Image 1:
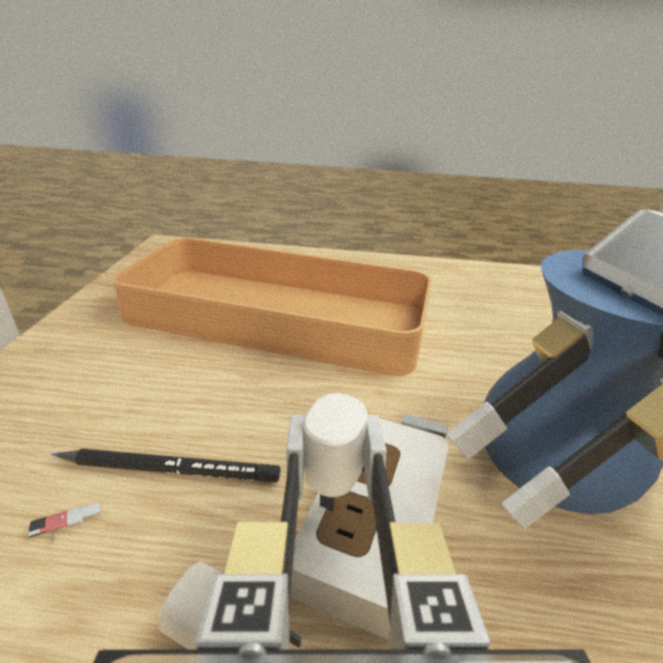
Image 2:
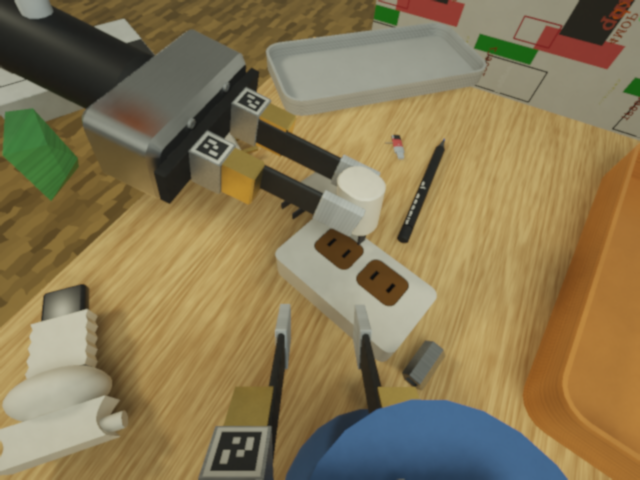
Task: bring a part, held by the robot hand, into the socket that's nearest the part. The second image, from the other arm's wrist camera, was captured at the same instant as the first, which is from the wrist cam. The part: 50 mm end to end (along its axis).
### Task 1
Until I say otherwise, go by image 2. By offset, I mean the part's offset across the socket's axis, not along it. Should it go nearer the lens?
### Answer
Yes
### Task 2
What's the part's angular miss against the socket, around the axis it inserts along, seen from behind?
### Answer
5 degrees clockwise
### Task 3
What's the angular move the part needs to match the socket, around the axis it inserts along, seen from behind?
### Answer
5 degrees counterclockwise
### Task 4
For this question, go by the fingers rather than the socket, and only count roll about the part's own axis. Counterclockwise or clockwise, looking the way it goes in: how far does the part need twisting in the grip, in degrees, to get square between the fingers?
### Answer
counterclockwise, 26 degrees
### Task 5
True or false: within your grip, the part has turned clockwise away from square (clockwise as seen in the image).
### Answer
True
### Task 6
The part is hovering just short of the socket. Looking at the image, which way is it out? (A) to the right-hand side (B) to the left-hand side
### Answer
A
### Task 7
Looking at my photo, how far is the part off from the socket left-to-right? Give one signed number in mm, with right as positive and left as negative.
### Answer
+8.2 mm
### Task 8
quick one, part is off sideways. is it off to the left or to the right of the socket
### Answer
to the right
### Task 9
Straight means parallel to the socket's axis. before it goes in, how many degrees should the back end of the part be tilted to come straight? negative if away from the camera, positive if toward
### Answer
+2°
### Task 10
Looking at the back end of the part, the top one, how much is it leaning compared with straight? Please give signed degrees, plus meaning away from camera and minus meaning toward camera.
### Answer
+2°
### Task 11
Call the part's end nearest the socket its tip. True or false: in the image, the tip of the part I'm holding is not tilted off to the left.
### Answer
True
